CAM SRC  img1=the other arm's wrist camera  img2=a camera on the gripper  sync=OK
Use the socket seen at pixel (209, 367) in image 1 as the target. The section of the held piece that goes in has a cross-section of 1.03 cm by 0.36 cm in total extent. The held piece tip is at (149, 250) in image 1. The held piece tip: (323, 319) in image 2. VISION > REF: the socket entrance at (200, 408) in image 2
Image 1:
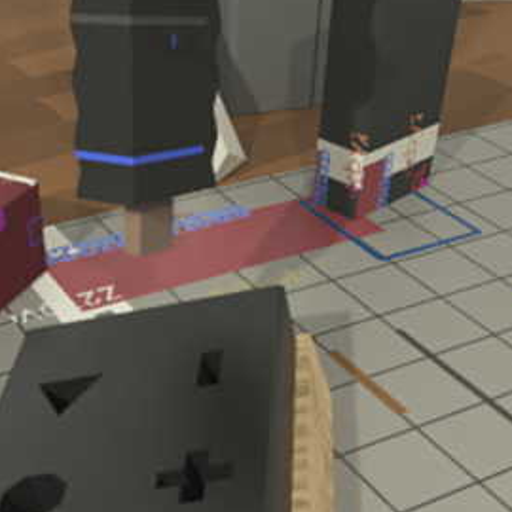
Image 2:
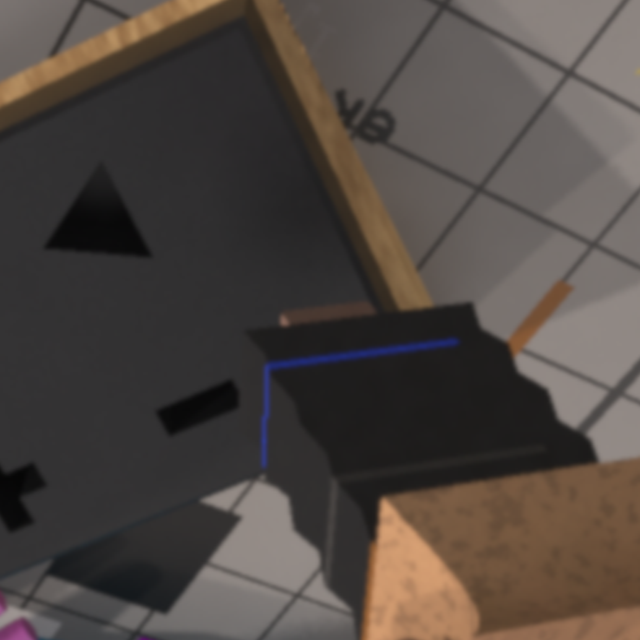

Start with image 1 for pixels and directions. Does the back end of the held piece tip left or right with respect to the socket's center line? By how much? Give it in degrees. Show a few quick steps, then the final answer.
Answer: Tip at (149, 250)
30 mm back along its center line: (148, 72)
If it were straight, that would be at (97, 86)
The difference has a component of 53.1 px right
At about 5.98 px/mm, that's 53.1 / 5.98 = 8.9 mm
Its back end leans asin(8.9 / 30) = 17° that way, so its tip points left
So: right, 17°
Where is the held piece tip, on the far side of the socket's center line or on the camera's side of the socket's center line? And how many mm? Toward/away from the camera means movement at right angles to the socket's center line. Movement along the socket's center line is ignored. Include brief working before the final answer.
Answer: Image 1: tip at (149, 250), socket at (209, 367)
Image 2: tip at (323, 319), socket at (200, 408)
Let g be the gap along the axis, d the offset away from image 1's camera, and s the offset to the right in image 1
s ≈ -4.3 mm
In image 1 it looks 23.8 mm out along the axis: 0.85 g + 0.53 d + 0.01 s = 23.8
In image 2 it looks -11.7 mm out along the axis: 0.46 g - 0.66 d + 0.6 s = -11.7
Solving: g = 13.5 mm, d = 23.3 mm
So: far side, 23.3 mm
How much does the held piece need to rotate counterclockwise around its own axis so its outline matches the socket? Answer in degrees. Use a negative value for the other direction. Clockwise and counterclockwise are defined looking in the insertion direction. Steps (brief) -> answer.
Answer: Across its tip, its midline runs from (142, 249) to (156, 251)
Matched to the socket, that would run from (140, 250) to (158, 251)
So it's rolled about 27° clockwise
So: 27
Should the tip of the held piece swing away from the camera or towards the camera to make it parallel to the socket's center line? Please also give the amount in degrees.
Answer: away, 11°
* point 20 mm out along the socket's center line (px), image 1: (180, 266)
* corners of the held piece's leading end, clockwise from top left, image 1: (125, 254), (157, 244), (172, 247), (140, 256)
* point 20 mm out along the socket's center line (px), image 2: (189, 487)
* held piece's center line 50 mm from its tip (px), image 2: (512, 591)
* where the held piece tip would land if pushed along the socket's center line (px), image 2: (322, 273)
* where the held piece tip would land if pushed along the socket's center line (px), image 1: (169, 313)
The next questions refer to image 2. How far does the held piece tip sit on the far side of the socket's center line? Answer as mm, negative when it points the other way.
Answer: -19.1
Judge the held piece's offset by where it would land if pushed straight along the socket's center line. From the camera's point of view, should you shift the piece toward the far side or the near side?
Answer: The far side
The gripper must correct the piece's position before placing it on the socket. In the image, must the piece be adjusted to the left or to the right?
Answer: To the left
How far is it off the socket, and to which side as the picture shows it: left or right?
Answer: 13.7 mm to the right
